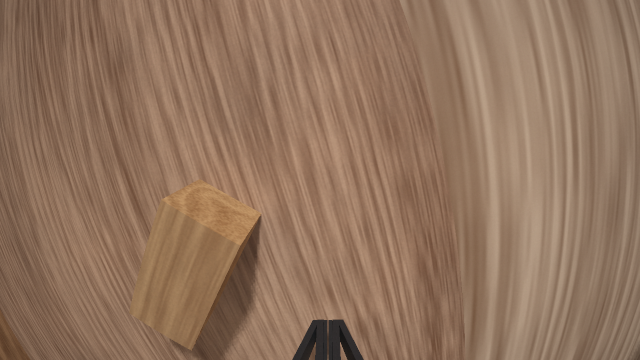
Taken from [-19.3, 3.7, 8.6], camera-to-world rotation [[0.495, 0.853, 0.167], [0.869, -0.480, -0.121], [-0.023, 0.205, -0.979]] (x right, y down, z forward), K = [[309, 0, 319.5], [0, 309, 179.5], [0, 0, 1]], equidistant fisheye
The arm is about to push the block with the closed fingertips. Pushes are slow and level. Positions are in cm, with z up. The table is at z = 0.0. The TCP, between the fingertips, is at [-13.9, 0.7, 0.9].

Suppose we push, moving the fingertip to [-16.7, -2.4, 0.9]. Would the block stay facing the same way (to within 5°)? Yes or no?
No
